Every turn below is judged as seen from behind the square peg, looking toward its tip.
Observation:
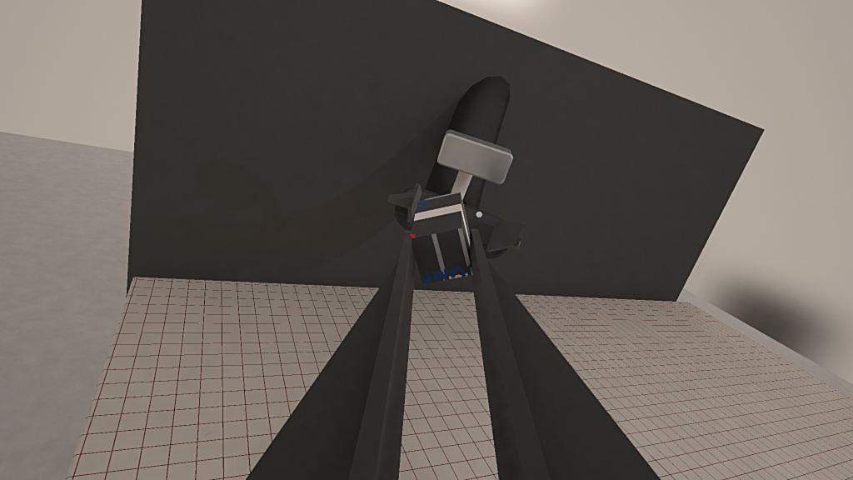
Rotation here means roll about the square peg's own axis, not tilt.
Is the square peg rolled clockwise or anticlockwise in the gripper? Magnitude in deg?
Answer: anticlockwise, 12°
